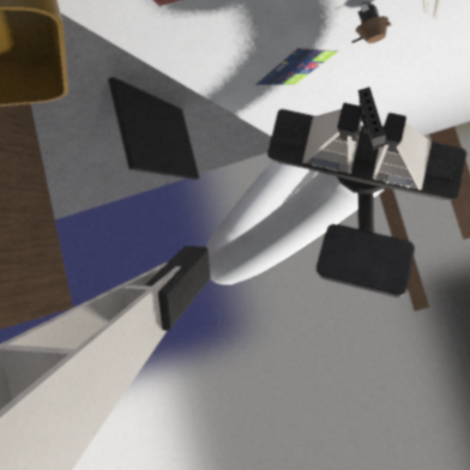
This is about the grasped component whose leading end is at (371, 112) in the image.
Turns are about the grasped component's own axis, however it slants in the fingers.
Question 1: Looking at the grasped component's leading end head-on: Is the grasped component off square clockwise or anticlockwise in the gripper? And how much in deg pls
29.2° anticlockwise
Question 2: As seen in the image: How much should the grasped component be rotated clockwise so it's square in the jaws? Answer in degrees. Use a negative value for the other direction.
29.2
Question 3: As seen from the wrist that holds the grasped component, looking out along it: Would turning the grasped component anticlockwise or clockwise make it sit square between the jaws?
anticlockwise
